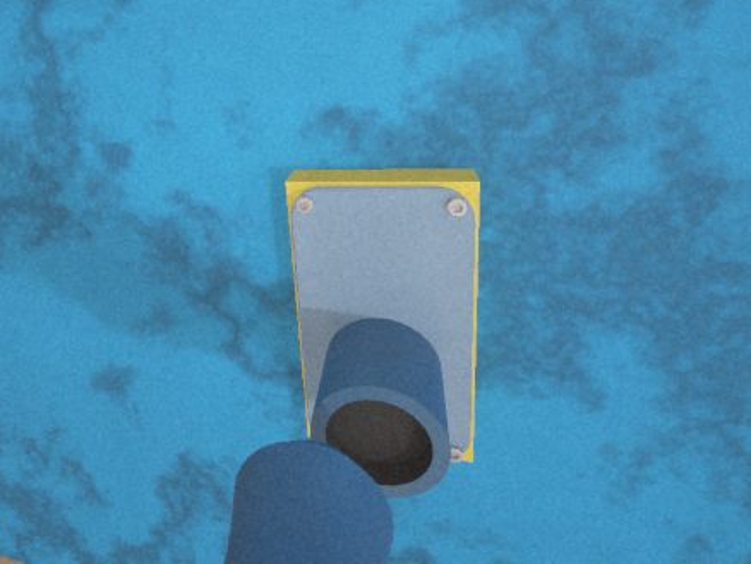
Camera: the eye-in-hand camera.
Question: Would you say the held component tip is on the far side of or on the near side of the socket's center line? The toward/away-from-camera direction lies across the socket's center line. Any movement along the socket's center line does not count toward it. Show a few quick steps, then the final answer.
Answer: Tip at (315, 487), socket at (377, 443)
Gap along the axis ≈ 17.6 mm
Pushed straight in, it lands at (325, 432)
Its miss has a component of 2.7 px to the far side
Scale that way ≈ 2.63 px/mm
Offset = 2.7 / 2.63 = 1.0 mm
Answer: far side

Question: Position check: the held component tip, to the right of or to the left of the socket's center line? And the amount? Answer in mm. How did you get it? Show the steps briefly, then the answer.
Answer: Tip at (315, 487), socket at (377, 443)
Gap along the axis ≈ 17.6 mm
Pushed straight in, it lands at (325, 432)
Its miss has a component of 53.7 px left
Scale that way ≈ 3.51 px/mm
Offset = 53.7 / 3.51 = 15.3 mm
Answer: 15.3 mm left

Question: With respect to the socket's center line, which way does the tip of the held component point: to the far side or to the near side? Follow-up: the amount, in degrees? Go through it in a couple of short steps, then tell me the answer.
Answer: Tip at (315, 487)
10 mm back along its center line: (308, 522)
If it were straight, that would be at (308, 525)
The difference has a component of 2.7 px to the near side
At about 2.94 px/mm, that's 2.7 / 2.94 = 0.9 mm
Its back end leans asin(0.9 / 10) = 5° that way, so its tip points to the far side
Answer: 5° to the far side
